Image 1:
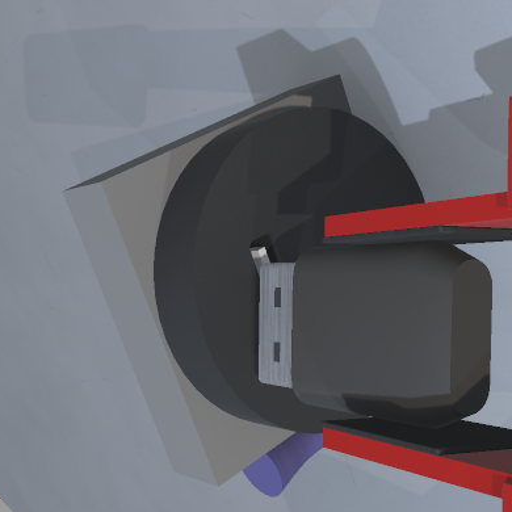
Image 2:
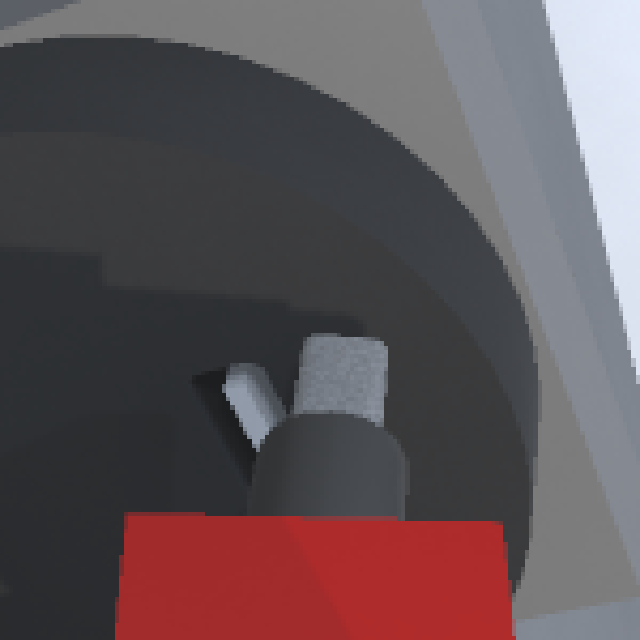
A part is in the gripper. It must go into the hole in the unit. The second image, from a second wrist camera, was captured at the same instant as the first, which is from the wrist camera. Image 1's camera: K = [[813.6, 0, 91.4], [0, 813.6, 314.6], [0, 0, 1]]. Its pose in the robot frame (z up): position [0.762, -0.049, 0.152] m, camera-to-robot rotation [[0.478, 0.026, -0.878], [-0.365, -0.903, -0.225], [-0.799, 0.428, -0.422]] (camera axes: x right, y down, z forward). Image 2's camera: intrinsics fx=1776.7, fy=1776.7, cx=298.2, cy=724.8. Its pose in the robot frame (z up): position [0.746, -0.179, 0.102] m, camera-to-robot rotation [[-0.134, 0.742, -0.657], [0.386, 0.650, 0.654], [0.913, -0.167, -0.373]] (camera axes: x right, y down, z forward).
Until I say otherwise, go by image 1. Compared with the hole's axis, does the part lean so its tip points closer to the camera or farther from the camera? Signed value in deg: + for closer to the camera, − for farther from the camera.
-2.3

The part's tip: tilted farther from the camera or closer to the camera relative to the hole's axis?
Farther

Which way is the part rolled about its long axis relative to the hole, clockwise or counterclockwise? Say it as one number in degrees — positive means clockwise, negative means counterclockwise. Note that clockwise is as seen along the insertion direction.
24.7

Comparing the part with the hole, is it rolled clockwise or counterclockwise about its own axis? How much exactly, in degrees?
24.7° clockwise

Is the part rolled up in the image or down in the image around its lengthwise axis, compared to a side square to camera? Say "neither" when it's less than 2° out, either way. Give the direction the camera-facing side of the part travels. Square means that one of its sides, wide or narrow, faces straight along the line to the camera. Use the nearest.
Down

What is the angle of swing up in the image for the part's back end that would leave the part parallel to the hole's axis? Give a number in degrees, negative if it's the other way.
0.7

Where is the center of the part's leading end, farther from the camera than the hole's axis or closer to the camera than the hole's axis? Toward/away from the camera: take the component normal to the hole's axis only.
Closer
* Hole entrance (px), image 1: (278, 291)
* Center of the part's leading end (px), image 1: (271, 323)
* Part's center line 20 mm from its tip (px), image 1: (344, 328)
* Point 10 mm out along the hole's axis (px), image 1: (313, 291)
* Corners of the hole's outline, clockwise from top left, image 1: (248, 243), (271, 230), (307, 336), (285, 350)
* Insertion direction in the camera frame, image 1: [-0.48, -0.03, 0.88]
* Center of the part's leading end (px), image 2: (338, 458)
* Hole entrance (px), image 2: (279, 480)
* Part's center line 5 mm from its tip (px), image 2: (333, 500)
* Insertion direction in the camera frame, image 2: [0.13, -0.74, 0.66]
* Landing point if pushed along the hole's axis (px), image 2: (344, 427)
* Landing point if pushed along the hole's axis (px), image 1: (258, 322)
